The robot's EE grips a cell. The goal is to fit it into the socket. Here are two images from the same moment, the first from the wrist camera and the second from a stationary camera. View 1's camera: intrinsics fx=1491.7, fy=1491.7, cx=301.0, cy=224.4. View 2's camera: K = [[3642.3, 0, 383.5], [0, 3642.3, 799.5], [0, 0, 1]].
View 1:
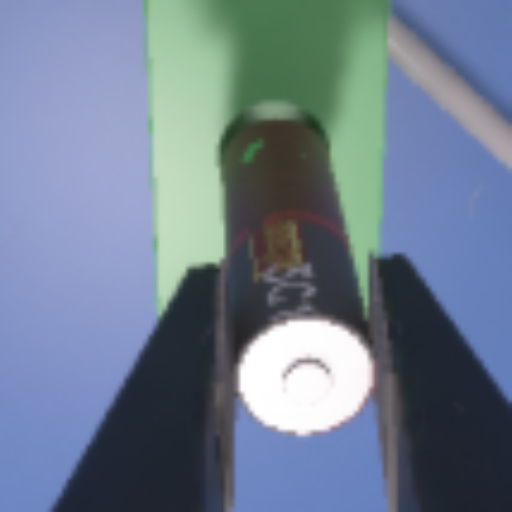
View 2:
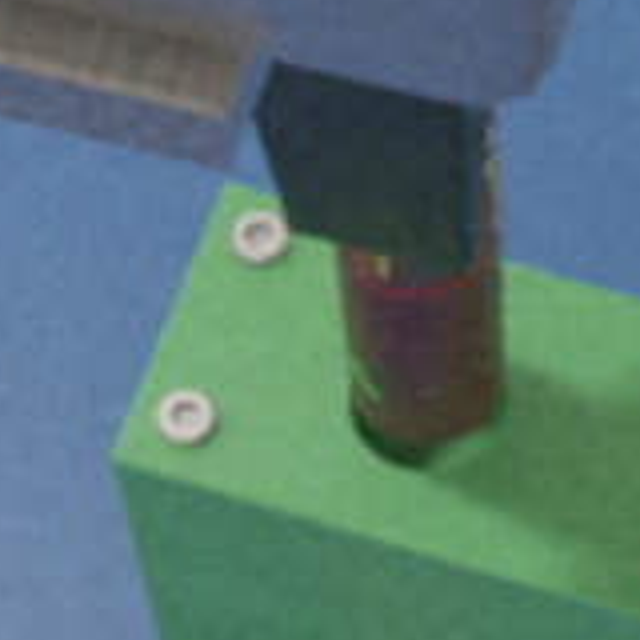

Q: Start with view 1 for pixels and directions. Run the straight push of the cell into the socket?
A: Yes. It's lined up and straight, so slide it straight in.
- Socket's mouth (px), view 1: (273, 155)
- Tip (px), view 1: (276, 168)
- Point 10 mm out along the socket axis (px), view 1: (278, 187)
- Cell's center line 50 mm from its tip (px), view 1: (306, 377)
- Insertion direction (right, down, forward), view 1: [-0.08, -0.45, 0.89]
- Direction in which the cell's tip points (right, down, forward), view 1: [-0.07, -0.44, 0.89]
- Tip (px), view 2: (428, 375)
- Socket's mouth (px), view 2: (428, 399)
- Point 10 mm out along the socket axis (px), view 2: (424, 347)
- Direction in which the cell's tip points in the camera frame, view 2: [0.05, 0.36, 0.93]
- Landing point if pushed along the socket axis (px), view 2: (430, 400)
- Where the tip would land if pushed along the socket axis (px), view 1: (273, 153)

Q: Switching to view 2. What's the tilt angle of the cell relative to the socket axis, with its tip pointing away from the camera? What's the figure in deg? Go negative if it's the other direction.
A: 0
